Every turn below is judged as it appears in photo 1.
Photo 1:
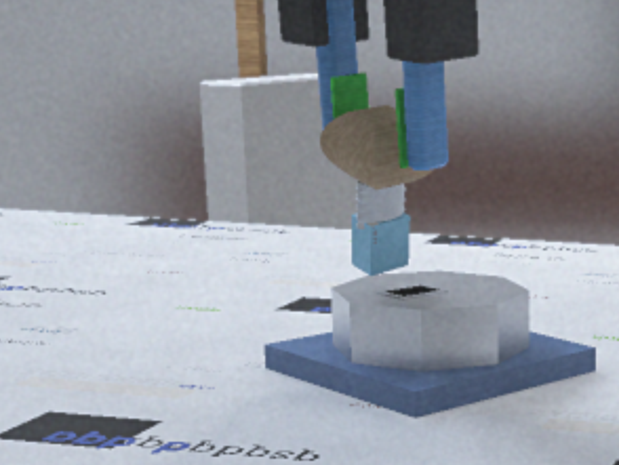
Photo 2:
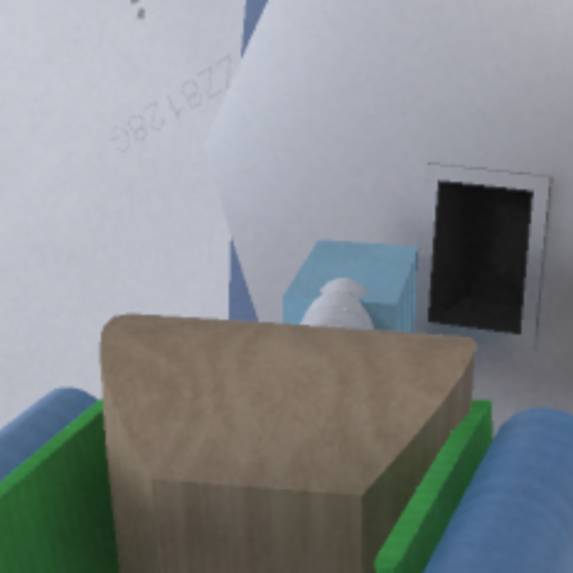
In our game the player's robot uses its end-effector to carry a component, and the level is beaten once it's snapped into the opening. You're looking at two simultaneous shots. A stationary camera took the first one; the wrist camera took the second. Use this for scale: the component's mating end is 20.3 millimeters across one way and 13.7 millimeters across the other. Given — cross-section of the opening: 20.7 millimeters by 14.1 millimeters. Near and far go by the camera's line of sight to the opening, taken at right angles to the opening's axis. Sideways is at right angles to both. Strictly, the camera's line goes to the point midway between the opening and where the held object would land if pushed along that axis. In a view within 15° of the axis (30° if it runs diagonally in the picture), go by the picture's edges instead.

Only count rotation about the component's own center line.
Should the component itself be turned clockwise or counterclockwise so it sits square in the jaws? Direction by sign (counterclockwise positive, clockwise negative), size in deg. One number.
6

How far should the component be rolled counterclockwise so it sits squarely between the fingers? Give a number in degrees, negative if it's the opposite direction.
6
